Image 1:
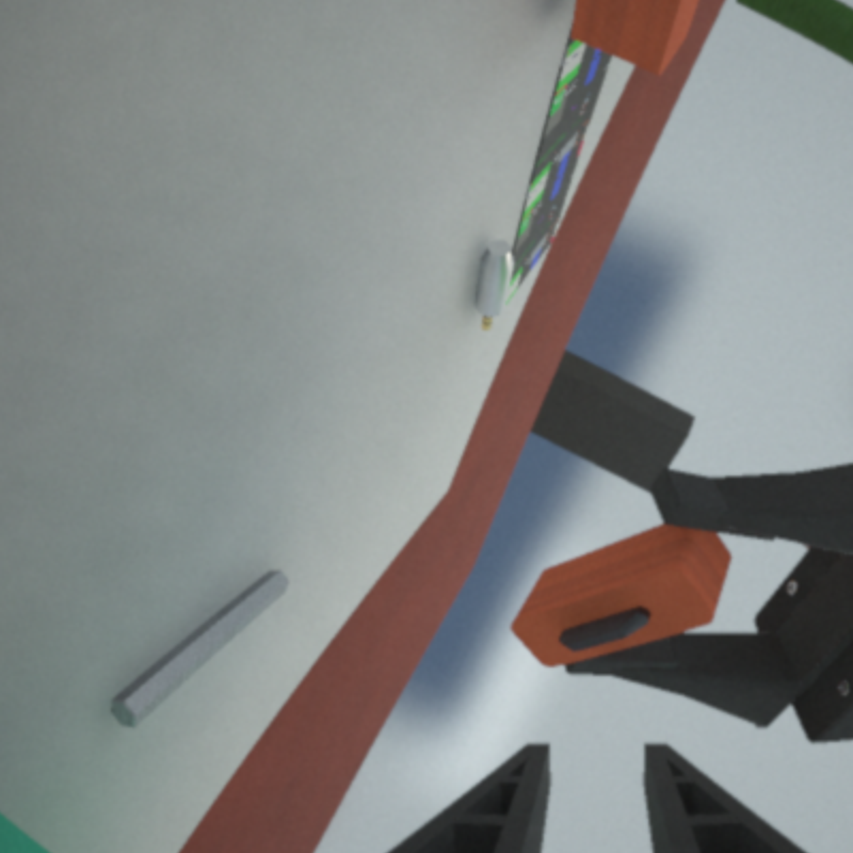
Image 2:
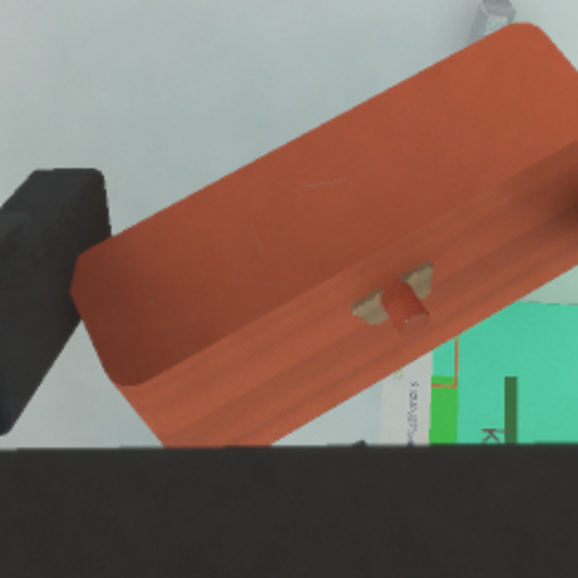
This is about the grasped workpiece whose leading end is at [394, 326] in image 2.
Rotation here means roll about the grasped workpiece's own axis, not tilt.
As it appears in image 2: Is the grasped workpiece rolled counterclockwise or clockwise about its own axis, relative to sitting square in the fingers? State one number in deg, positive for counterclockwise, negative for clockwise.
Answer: +30
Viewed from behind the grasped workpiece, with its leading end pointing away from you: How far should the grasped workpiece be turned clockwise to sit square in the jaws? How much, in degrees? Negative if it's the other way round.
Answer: +30
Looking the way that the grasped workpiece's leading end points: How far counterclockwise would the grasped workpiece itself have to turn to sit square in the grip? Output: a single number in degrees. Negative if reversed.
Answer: -30
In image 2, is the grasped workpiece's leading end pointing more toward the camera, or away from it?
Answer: away
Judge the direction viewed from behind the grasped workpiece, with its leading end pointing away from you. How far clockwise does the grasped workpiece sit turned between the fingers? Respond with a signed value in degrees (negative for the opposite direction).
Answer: -30
